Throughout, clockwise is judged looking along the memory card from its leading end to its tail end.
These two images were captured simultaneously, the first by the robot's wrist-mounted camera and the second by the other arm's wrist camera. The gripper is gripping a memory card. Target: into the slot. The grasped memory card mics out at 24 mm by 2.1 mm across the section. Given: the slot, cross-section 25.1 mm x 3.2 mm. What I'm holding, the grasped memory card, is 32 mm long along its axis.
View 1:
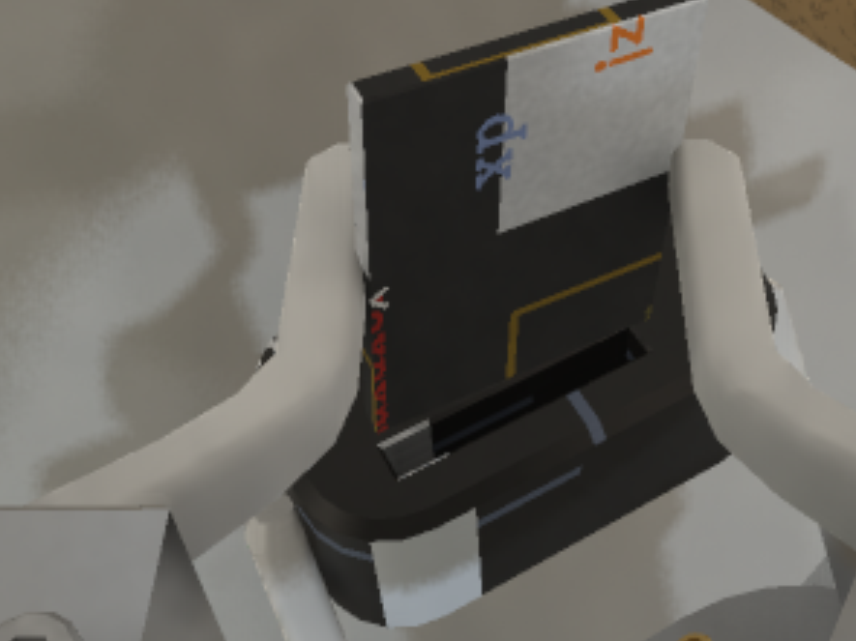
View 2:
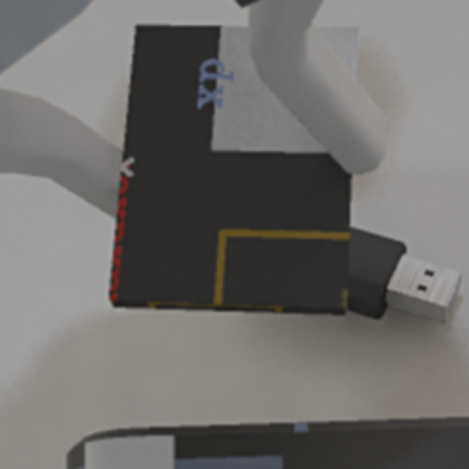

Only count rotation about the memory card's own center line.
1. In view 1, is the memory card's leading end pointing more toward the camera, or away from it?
away

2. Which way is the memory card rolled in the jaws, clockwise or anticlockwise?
clockwise
